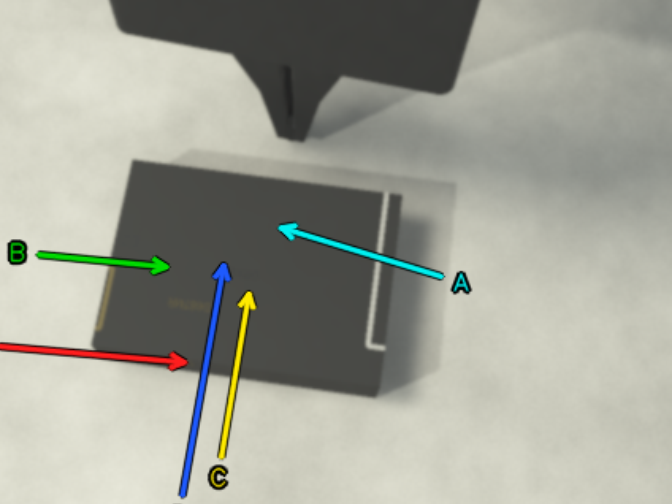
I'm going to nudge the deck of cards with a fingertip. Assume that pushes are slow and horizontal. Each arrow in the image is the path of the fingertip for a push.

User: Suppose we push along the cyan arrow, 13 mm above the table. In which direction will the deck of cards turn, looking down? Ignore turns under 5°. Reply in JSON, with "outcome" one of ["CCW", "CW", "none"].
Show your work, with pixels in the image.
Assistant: The push goes from (441, 276) to (281, 227).
In the image, it goes mostly left.
The center of mass is at (252, 276).
The push's line passes above the center of mass.
Pushing left, above the center of mass, turns it counterclockwise.
Answer: {"outcome": "CCW"}
